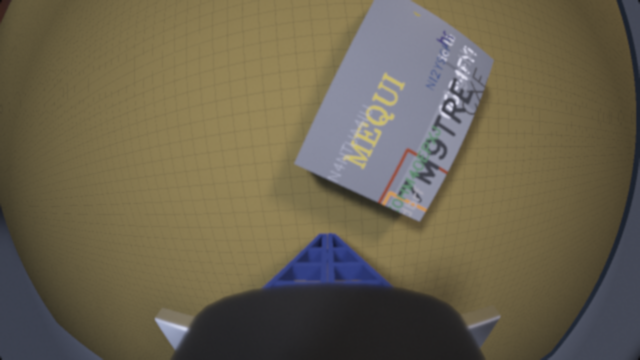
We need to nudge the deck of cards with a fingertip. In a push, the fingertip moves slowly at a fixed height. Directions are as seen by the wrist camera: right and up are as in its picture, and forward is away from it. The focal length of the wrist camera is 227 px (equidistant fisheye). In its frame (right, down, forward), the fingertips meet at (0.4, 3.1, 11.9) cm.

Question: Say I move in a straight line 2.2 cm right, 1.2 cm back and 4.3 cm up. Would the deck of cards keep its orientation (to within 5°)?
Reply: Yes

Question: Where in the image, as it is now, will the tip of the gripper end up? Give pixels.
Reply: (373, 156)

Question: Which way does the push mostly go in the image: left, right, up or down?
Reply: up

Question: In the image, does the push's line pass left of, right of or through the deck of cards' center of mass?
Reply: Through it
